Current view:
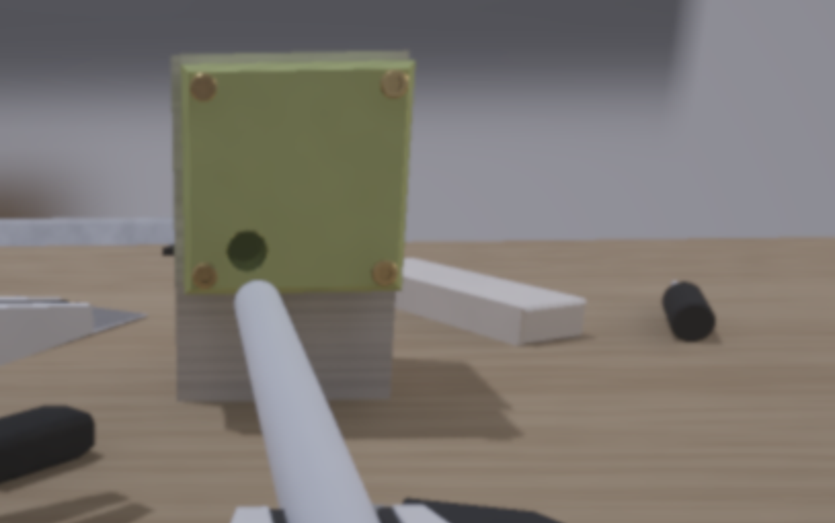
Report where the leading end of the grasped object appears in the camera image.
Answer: (257,303)

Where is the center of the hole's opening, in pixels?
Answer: (247,251)

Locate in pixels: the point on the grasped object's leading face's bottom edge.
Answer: (257,326)

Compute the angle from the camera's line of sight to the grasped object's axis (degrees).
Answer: 12.5°

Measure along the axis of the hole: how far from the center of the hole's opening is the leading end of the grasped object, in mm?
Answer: Unclear when looking along the axis: roughly 25 to 53 mm. A side view would help.

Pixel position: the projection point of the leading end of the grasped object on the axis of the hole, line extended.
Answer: (258,282)

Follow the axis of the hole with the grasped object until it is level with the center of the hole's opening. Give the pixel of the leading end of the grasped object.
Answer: (246,269)

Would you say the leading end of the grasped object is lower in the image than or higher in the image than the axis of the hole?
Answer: lower

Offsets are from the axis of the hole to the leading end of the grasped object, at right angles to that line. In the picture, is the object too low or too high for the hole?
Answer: It's too low in the picture.

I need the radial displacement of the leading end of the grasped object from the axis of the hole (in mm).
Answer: 5 mm
